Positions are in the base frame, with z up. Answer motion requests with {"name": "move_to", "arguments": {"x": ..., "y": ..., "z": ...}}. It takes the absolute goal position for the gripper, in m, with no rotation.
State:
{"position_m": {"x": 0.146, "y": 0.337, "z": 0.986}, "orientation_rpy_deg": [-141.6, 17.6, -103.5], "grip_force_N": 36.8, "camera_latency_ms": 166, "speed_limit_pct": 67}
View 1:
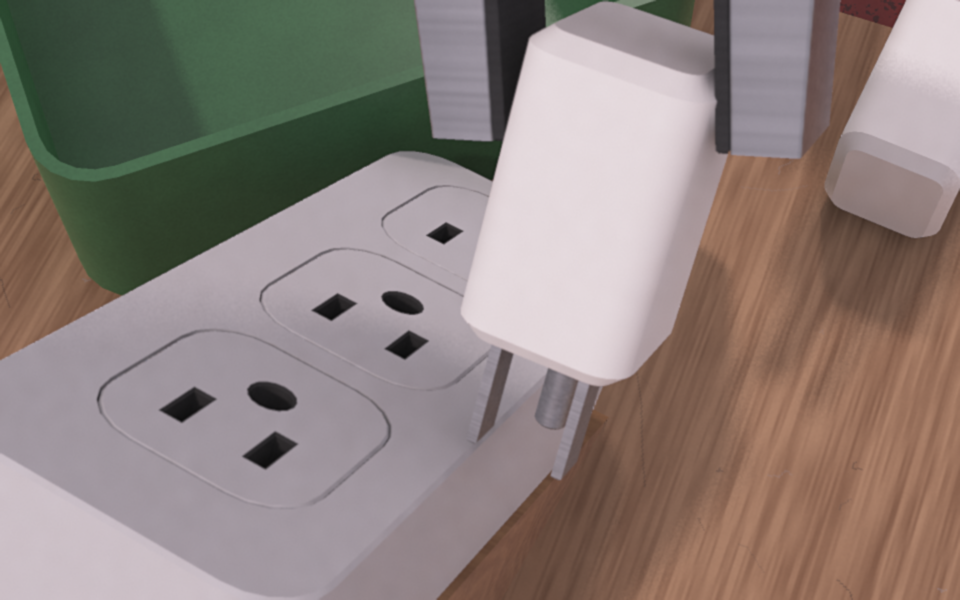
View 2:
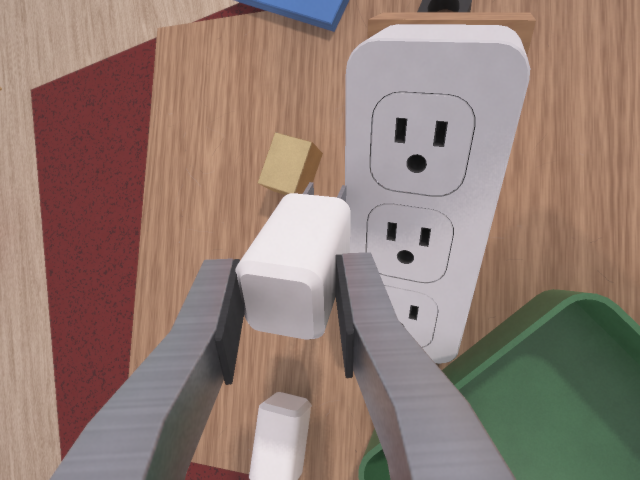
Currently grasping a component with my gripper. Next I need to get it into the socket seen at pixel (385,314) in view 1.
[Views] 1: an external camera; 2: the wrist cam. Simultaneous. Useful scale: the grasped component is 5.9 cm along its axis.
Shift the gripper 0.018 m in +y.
{"name": "move_to", "arguments": {"x": 0.146, "y": 0.355, "z": 0.986}}
